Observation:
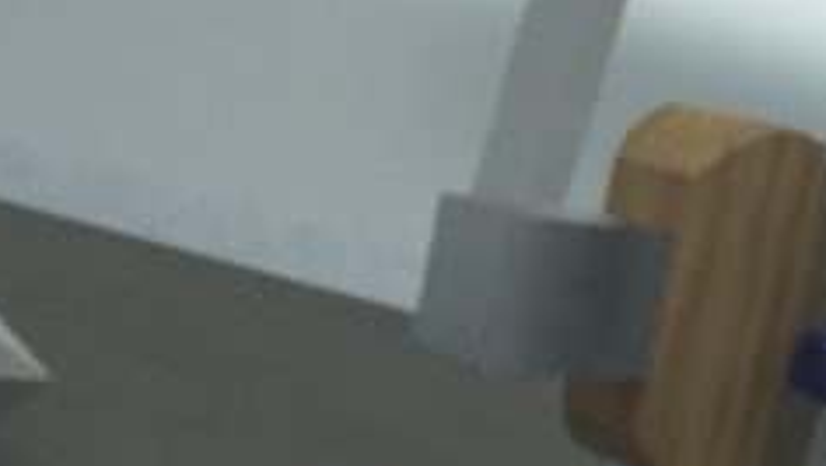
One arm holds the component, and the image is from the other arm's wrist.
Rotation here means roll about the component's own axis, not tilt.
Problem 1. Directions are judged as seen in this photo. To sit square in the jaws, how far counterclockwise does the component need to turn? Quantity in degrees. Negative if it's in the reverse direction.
-7

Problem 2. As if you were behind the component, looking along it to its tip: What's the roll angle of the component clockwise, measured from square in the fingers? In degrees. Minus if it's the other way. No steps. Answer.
+7

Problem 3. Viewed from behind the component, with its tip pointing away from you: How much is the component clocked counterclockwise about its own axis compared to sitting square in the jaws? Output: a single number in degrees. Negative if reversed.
-7
